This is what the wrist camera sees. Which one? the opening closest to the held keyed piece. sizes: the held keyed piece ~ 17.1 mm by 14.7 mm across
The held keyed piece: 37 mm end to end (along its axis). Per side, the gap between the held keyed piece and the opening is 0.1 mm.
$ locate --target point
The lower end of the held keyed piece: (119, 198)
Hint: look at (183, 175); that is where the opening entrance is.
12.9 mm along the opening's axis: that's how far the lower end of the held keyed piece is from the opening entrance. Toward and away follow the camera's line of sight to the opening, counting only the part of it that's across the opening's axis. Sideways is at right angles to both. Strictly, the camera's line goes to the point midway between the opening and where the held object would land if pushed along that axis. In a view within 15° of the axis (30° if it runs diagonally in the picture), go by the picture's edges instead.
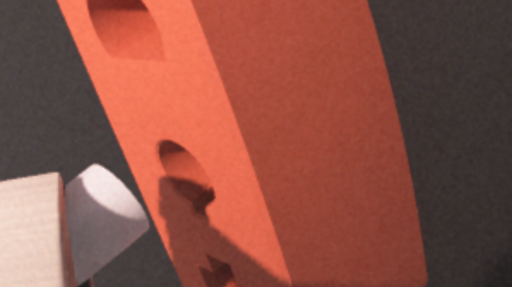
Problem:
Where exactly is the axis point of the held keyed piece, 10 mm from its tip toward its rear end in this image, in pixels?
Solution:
(73, 234)
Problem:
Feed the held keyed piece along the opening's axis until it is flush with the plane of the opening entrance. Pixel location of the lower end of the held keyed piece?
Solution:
(176, 158)
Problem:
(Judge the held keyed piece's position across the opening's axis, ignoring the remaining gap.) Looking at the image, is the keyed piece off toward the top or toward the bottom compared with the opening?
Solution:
It's off toward the top of the image.
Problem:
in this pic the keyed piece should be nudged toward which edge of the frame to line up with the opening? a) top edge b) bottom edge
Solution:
b
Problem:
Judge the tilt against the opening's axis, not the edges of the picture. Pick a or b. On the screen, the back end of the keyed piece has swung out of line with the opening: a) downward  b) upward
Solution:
a
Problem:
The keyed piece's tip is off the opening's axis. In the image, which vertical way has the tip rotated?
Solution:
Up
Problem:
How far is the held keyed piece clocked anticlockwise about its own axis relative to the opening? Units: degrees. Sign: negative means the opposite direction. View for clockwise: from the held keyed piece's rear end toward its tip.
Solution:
-17
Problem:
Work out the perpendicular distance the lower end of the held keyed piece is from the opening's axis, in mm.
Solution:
4.0 mm
